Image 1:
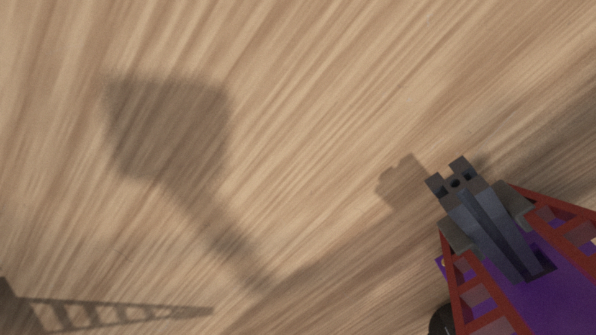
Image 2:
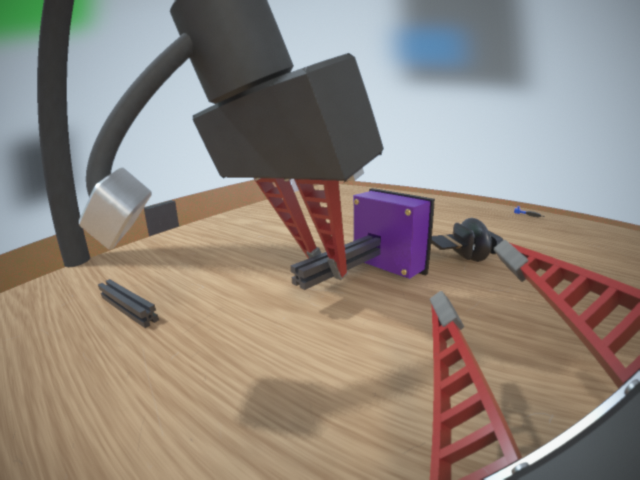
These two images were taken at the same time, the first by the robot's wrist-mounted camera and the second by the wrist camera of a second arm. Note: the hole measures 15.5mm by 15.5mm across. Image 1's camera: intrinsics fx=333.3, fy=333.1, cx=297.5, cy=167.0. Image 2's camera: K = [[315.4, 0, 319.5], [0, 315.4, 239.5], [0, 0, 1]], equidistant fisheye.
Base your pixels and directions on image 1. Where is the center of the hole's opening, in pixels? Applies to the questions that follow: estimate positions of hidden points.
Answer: [530, 262]
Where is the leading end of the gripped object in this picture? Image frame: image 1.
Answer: [517, 264]
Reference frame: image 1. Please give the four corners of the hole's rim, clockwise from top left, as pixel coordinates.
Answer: [506, 256], [535, 241], [558, 268], [526, 283]
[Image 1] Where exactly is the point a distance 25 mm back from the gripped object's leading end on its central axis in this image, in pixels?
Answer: [505, 247]
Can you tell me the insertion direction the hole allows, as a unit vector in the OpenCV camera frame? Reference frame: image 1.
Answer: [0.63, 0.47, 0.61]
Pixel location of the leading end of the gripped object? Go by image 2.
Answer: [373, 244]
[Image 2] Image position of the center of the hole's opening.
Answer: [374, 242]
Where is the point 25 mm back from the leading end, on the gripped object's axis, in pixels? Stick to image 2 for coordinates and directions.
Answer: [356, 252]
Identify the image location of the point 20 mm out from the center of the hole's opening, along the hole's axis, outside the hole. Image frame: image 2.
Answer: [360, 247]
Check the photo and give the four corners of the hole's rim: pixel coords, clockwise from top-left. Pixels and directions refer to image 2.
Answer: [367, 232], [380, 236], [380, 251], [367, 247]
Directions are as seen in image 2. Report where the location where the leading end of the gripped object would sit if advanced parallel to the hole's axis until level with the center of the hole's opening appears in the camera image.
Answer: [378, 242]
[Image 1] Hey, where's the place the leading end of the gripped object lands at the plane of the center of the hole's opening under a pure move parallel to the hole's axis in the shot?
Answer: [521, 268]
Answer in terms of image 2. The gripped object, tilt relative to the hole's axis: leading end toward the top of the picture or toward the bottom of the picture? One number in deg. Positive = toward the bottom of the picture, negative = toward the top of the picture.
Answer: 0
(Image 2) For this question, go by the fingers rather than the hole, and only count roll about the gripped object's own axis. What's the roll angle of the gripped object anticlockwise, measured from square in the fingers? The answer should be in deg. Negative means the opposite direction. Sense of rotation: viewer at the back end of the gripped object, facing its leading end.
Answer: -3
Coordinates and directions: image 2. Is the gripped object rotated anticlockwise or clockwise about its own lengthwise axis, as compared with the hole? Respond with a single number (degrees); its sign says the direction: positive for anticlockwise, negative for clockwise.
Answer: 1
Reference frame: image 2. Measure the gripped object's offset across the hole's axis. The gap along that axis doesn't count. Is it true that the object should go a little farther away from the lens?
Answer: Yes
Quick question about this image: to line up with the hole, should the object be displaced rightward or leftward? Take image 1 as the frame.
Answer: It should be displaced rightward.
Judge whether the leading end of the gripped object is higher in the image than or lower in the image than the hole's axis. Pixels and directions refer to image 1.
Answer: lower
